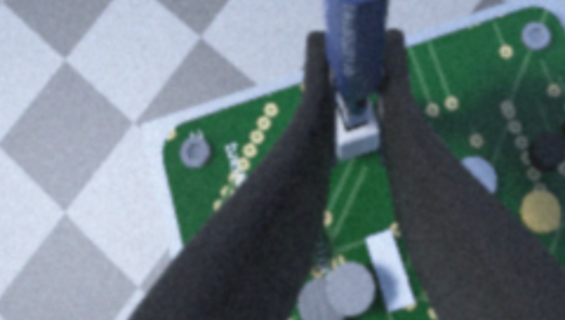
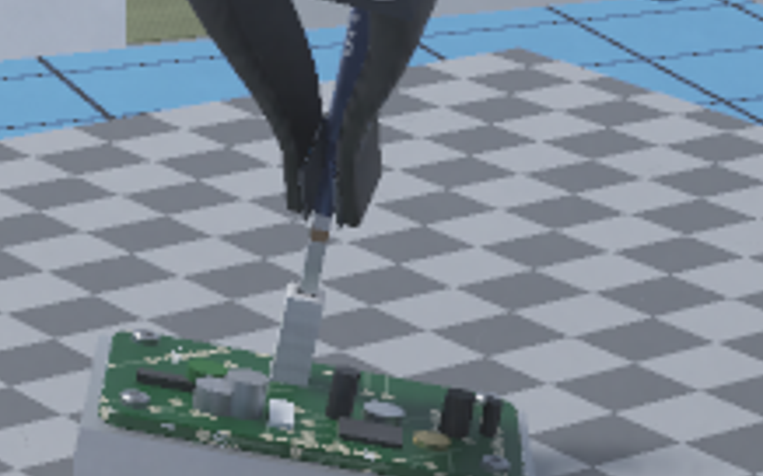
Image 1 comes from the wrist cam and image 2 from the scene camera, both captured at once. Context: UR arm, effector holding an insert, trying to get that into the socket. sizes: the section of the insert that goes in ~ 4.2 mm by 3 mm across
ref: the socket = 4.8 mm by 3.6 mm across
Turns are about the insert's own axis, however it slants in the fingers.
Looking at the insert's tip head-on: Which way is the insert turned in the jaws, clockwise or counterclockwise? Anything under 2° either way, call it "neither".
clockwise
